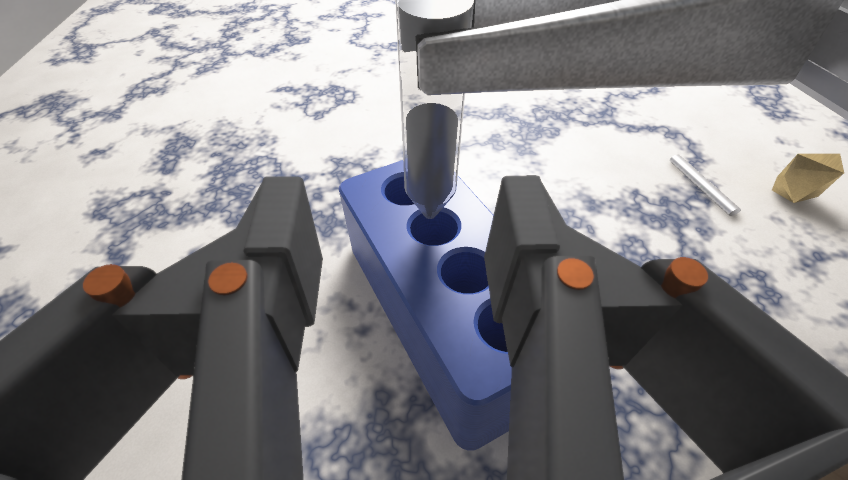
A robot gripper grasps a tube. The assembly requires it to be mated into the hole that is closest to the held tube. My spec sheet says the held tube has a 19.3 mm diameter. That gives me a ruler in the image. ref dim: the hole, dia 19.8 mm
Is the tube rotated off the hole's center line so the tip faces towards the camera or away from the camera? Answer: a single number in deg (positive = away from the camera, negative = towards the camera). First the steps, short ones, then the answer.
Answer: If it were straight, the tube would be seen about 45° from end-on
It's seen about 38° from end-on
Its rear end leans 45 - 38 = 7° towards the camera, so its tip points away from the camera
Answer: +7
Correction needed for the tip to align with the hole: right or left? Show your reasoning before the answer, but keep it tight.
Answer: Tip at [429, 214], hole at [433, 225]
Gap along the axis ≈ 6.8 mm
Pushed straight in, it lands at [430, 225]
Its miss has a component of 3.7 px left
Scale that way ≈ 2.43 px/mm
Offset = 3.7 / 2.43 = 1.5 mm
Answer: right
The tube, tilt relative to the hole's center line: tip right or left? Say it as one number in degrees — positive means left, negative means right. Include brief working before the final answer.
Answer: Tip at [429, 214]
50 mm back along its center line: [432, 115]
If it were straight, that would be at [427, 103]
The difference has a component of 4.7 px right
At about 3.18 px/mm, that's 4.7 / 3.18 = 1.5 mm
Its rear end leans asin(1.5 / 50) = 2° that way, so its tip points left
Answer: +2
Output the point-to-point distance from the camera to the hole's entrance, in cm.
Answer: 18.5 cm
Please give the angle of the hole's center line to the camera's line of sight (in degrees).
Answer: 43 degrees
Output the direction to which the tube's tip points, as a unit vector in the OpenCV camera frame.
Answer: [0.00, 0.58, 0.81]
